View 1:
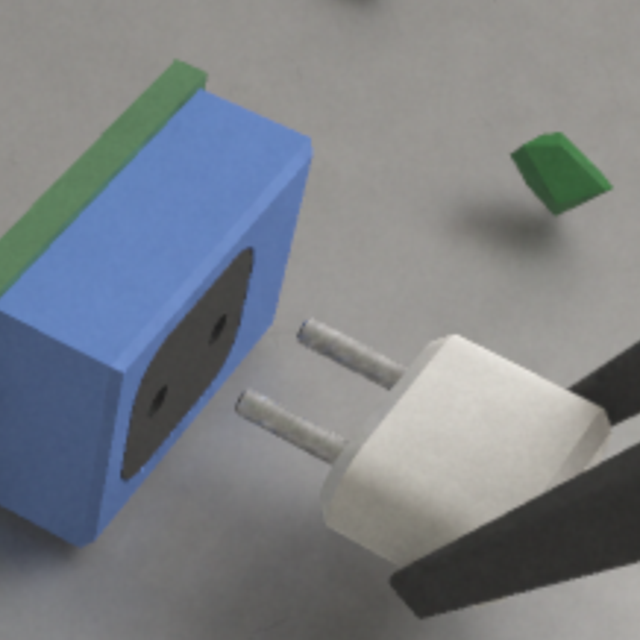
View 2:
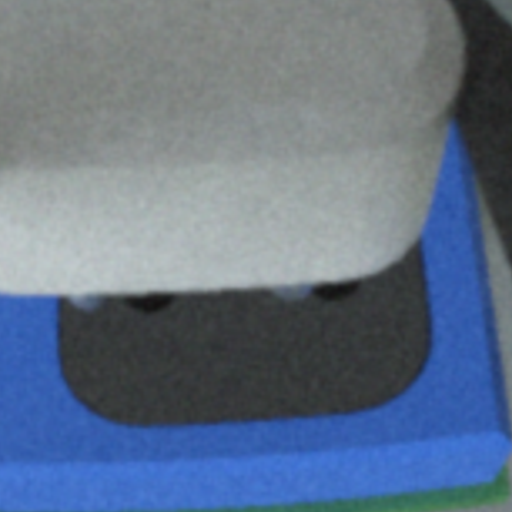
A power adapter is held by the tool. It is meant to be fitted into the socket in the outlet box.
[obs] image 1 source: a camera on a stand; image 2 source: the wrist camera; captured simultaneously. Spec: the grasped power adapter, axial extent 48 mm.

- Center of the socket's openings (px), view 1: (188, 365)
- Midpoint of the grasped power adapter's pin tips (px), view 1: (272, 364)
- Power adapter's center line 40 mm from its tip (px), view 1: (510, 490)
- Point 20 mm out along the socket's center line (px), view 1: (303, 422)
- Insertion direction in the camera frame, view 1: [-0.82, -0.43, 0.37]
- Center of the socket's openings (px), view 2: (241, 284)
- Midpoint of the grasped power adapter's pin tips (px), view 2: (191, 286)
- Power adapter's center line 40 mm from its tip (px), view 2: (158, 96)
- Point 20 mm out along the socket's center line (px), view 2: (229, 214)
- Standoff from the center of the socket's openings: 11.7 mm
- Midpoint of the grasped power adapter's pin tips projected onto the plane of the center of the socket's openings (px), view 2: (200, 322)
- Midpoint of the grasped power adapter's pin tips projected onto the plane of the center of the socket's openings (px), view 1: (205, 331)
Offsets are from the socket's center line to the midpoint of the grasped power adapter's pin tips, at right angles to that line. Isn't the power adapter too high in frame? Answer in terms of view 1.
Yes
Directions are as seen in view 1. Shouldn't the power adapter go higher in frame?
No
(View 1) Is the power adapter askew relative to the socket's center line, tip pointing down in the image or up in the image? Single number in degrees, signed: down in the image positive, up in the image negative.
-2
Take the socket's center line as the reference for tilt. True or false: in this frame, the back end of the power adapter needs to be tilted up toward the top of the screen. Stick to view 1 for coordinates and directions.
True
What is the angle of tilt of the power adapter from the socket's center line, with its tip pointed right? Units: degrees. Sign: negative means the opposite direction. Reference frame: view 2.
-2
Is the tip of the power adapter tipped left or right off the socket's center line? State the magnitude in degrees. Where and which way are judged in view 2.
Left, 2°
